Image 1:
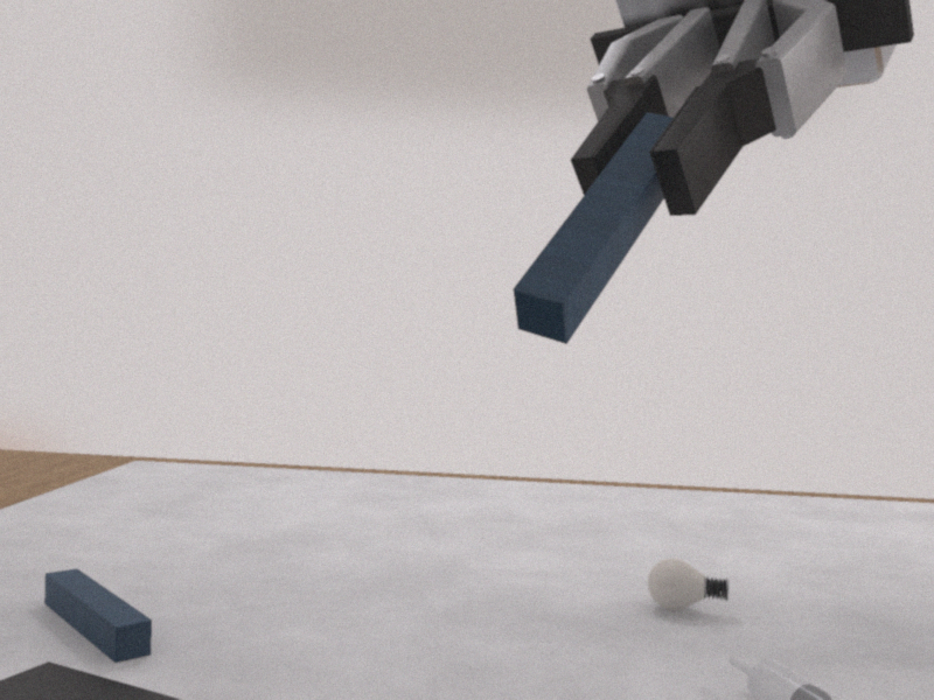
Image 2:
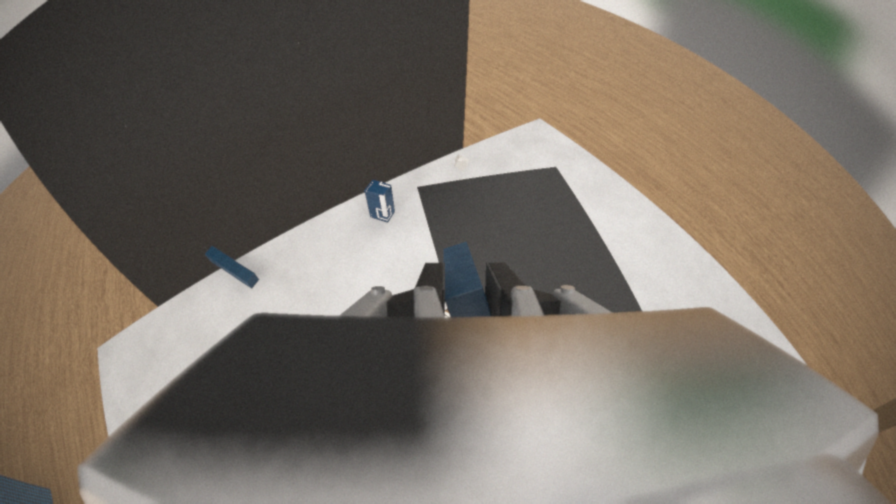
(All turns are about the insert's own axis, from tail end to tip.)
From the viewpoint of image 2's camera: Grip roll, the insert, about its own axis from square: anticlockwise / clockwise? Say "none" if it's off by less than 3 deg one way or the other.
anticlockwise

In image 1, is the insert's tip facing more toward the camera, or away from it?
toward
